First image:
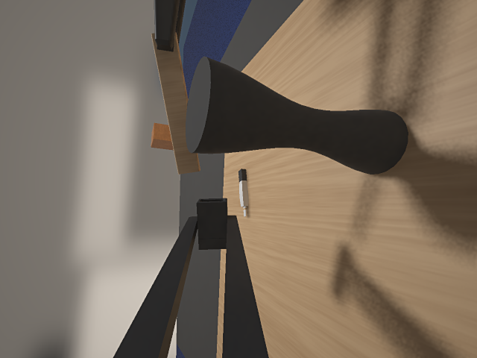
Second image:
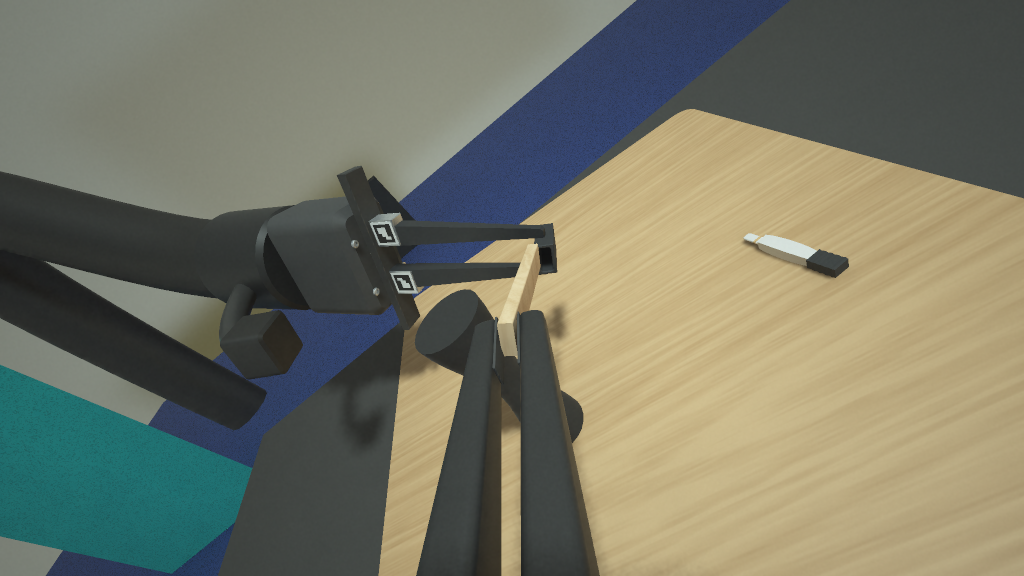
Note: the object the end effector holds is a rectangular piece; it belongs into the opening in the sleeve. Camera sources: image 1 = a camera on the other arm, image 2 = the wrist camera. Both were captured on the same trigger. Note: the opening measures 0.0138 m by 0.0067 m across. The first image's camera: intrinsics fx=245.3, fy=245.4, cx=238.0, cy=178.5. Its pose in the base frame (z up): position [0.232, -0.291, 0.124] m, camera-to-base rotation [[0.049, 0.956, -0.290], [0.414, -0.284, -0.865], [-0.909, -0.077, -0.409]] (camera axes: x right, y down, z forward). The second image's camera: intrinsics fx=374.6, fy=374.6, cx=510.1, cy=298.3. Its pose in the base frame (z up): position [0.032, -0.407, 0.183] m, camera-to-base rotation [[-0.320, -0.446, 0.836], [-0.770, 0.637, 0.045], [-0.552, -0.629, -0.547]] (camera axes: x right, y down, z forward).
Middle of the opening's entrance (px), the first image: [212, 200]
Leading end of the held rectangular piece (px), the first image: [189, 172]
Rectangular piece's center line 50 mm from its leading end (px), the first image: [172, 79]
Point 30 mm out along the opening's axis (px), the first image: [210, 148]
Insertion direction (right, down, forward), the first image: [0.03, 0.99, 0.13]
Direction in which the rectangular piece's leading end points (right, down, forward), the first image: [0.14, 0.97, 0.19]
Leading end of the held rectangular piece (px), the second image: [534, 256]
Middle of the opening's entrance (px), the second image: [545, 260]
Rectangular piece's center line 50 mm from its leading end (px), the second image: [518, 305]
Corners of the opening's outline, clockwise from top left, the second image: [537, 249], [550, 247], [553, 270], [541, 272]
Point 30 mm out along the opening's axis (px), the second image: [545, 290]
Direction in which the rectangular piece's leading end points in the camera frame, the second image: [0.17, -0.46, 0.87]
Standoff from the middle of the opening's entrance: 17 mm
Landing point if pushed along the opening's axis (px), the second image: [535, 240]
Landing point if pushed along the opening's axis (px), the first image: [191, 202]

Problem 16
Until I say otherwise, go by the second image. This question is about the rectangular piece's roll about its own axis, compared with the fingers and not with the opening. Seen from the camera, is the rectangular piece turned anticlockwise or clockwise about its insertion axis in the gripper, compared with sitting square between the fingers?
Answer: Clockwise

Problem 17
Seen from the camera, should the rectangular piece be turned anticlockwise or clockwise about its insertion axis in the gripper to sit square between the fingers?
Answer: Anticlockwise

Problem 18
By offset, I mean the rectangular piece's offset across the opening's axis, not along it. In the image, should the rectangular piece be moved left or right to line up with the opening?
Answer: Right

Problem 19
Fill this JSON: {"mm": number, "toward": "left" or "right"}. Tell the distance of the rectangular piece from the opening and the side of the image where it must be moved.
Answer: {"mm": 6, "toward": "right"}

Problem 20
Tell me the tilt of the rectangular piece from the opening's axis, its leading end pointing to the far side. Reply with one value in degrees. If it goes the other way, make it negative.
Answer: 6

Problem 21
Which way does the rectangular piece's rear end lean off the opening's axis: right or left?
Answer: Left

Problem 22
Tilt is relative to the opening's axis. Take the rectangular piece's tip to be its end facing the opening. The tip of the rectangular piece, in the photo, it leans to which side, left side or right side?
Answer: right

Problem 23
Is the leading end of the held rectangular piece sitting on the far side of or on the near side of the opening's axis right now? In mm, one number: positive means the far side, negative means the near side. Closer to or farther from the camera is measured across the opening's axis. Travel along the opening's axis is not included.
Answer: -11

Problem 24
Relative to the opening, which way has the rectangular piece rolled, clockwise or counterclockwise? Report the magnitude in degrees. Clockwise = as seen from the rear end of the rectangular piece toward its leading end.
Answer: Clockwise, 1°

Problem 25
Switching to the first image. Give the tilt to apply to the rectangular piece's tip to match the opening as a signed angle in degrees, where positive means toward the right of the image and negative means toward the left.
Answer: -7°

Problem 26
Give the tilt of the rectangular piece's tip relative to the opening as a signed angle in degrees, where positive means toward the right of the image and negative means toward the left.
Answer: +7°
